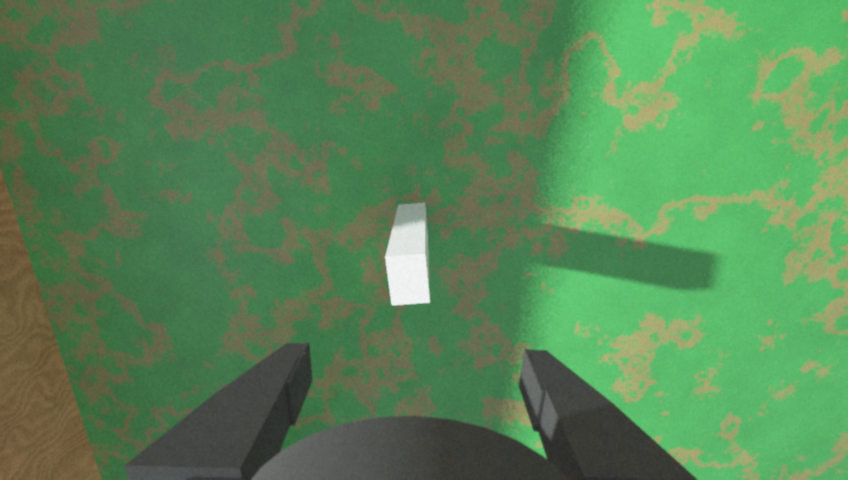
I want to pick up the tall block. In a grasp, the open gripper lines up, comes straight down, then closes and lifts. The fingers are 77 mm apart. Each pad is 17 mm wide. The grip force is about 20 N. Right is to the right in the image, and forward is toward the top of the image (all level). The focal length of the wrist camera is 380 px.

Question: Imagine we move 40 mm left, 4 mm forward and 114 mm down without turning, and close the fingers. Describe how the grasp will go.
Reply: A finger hits the tall block on the way in.

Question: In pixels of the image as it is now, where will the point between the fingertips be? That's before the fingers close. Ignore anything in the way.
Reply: (358, 243)
